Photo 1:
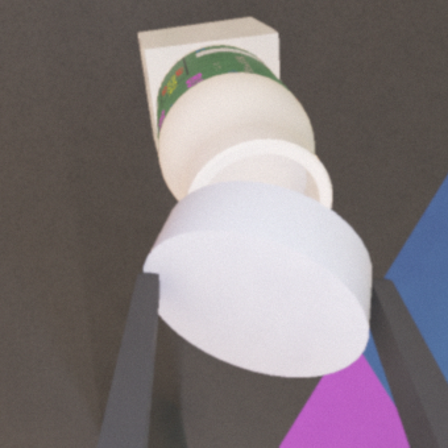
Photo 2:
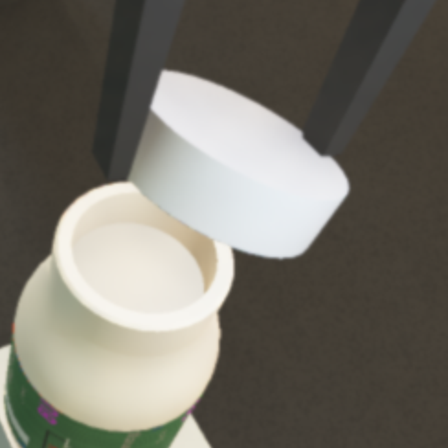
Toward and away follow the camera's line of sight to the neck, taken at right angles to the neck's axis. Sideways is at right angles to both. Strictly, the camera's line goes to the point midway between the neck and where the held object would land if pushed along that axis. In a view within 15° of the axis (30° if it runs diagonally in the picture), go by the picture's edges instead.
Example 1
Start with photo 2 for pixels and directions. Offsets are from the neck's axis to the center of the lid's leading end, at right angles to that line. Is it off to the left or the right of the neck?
right

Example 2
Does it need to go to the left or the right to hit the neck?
left

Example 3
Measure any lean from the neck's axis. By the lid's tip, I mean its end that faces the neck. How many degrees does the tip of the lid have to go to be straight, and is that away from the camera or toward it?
27°, away from the camera

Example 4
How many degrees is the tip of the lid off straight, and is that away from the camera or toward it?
27°, toward the camera

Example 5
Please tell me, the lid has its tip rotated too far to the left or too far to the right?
Too far to the left.

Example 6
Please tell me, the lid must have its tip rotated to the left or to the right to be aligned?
To the right.

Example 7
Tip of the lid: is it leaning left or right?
Left.
